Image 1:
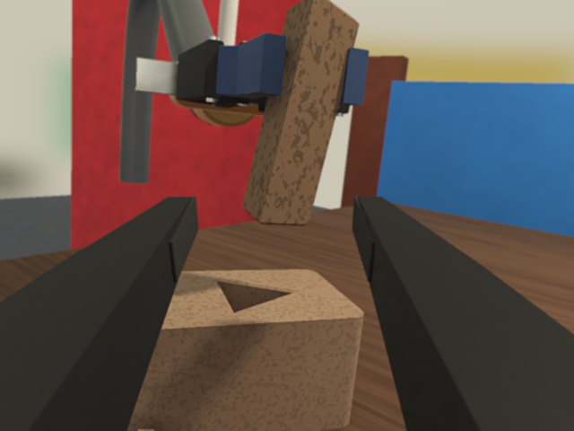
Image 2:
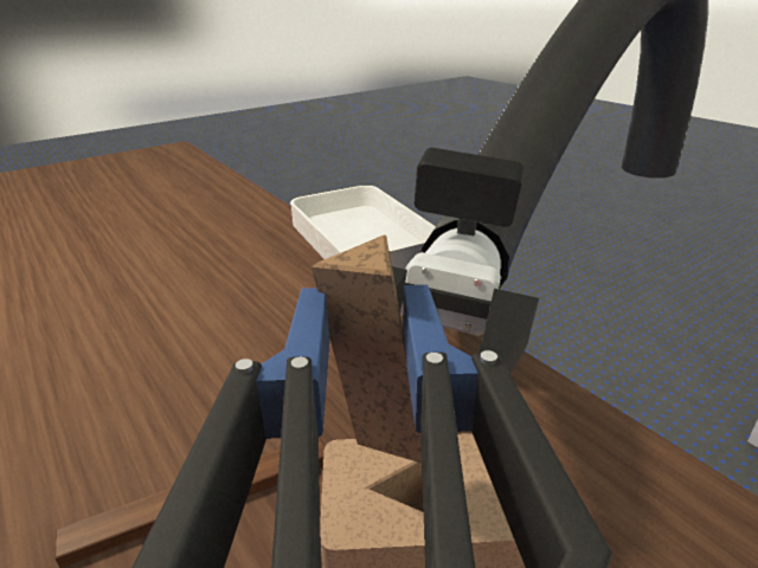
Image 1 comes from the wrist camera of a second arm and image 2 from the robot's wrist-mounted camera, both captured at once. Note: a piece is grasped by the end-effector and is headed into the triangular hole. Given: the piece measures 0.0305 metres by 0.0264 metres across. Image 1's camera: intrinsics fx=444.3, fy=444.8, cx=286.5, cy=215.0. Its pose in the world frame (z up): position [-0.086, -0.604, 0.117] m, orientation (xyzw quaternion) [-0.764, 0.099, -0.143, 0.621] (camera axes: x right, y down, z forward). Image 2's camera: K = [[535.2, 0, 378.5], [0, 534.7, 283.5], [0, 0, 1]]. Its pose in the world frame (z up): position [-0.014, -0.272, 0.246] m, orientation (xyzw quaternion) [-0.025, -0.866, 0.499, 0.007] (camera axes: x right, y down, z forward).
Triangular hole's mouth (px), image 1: (249, 292)
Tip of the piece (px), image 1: (269, 220)
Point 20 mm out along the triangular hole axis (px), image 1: (252, 246)
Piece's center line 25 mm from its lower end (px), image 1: (284, 161)
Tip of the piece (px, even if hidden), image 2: (399, 440)
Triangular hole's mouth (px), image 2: (414, 485)
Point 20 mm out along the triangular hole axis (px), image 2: (415, 453)
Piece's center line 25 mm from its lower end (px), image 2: (390, 395)
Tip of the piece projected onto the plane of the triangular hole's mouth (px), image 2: (399, 490)
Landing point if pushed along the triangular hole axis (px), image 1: (263, 290)

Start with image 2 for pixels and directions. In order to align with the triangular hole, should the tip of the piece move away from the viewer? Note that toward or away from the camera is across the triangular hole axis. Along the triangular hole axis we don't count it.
Yes

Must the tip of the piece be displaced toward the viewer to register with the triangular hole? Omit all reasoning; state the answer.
No

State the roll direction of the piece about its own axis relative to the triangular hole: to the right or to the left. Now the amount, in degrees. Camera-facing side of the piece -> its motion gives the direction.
1° left

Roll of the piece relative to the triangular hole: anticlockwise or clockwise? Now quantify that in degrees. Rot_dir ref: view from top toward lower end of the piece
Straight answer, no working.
1° clockwise

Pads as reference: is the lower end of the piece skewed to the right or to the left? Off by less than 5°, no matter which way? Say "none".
Right

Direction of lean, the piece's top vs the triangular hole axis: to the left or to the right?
Left

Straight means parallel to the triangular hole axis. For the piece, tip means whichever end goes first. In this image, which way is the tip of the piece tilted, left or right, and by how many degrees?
Right, 9 degrees

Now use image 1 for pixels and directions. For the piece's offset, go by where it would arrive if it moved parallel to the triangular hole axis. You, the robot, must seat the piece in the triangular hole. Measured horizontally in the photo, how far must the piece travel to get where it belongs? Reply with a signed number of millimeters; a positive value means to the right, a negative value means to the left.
-6.1 mm

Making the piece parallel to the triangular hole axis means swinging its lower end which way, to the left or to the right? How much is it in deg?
8° right

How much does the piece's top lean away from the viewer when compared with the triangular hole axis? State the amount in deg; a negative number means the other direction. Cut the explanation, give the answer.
2
